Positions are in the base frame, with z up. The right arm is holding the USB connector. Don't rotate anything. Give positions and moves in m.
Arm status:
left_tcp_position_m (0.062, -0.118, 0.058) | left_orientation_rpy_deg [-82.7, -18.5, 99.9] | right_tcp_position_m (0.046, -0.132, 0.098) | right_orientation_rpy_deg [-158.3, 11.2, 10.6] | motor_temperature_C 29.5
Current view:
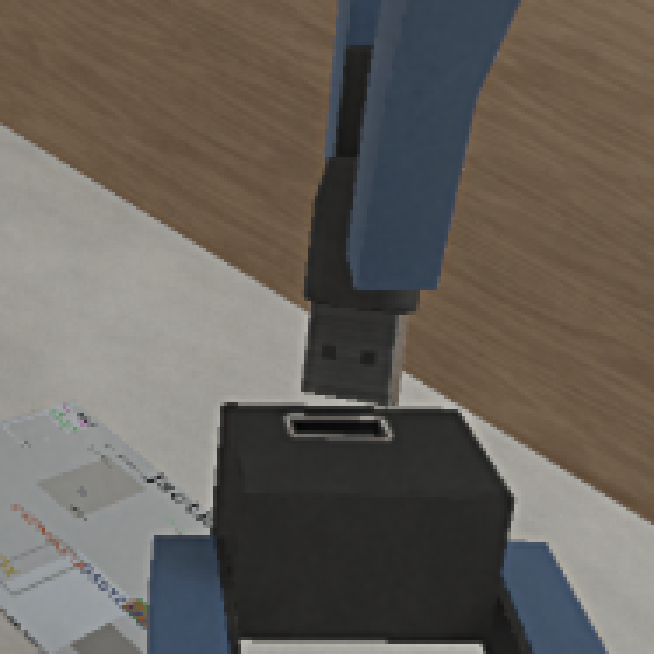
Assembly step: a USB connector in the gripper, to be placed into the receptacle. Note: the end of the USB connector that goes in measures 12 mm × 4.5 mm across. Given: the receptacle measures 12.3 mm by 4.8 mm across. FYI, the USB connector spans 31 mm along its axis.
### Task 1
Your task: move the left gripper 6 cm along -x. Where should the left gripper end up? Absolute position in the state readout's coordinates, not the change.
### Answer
(0.002, -0.118, 0.058)
